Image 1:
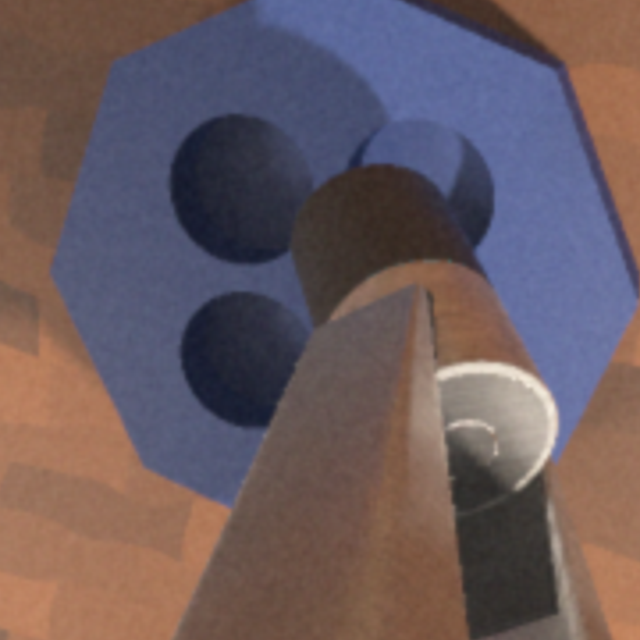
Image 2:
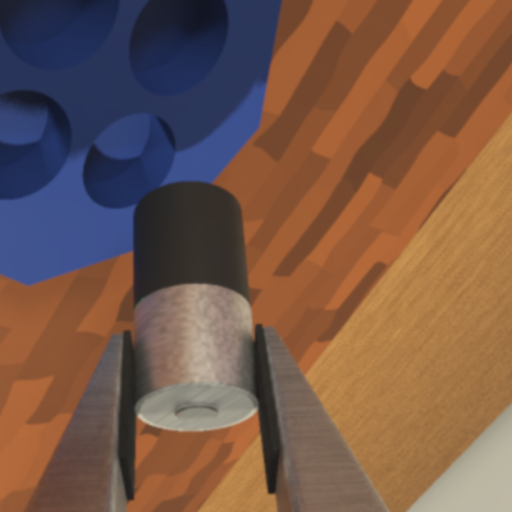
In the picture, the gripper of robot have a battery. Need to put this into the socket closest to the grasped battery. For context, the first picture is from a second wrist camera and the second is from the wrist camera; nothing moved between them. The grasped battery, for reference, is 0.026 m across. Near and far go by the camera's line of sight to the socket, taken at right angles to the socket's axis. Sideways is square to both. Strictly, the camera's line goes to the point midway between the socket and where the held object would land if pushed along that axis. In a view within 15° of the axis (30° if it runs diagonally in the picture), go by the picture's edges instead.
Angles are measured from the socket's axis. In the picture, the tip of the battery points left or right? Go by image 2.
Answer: right
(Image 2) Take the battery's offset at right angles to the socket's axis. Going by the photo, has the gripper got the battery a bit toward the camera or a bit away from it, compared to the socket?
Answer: A bit toward the camera, 1.9 mm.
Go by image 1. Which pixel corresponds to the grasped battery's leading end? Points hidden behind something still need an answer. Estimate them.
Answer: (372,236)
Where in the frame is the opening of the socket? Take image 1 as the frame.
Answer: (417,198)
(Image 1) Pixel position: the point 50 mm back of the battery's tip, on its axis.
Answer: (460,446)
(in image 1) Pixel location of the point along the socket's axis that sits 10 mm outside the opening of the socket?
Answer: (406,208)
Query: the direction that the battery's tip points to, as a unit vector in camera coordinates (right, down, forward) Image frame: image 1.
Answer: [-0.25, -0.61, 0.75]
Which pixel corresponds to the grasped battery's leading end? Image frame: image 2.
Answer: (187,216)
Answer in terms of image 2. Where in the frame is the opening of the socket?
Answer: (130,163)
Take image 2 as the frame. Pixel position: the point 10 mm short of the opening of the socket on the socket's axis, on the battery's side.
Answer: (149,183)
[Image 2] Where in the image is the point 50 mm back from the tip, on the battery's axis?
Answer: (196,409)
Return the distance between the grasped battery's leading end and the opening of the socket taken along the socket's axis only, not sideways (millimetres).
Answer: 28.2 mm
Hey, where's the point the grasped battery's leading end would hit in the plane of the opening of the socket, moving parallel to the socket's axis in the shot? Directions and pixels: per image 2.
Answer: (129,156)
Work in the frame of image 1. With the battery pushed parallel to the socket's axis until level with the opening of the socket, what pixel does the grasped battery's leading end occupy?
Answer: (406,204)
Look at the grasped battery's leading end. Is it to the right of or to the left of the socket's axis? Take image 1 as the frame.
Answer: Left
